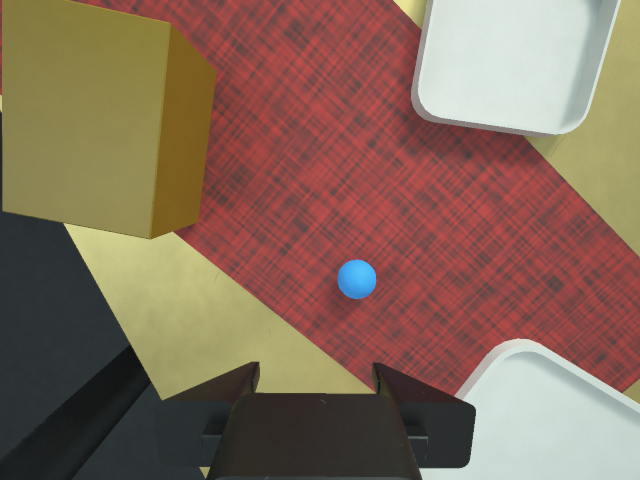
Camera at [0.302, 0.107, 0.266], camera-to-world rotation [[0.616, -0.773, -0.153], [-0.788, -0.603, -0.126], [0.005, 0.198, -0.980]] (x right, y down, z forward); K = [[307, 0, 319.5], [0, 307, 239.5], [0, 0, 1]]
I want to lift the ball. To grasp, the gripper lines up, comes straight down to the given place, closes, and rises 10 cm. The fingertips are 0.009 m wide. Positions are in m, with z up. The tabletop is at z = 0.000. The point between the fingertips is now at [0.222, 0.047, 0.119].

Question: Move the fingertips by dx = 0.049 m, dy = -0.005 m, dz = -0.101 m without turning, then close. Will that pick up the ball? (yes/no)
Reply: no
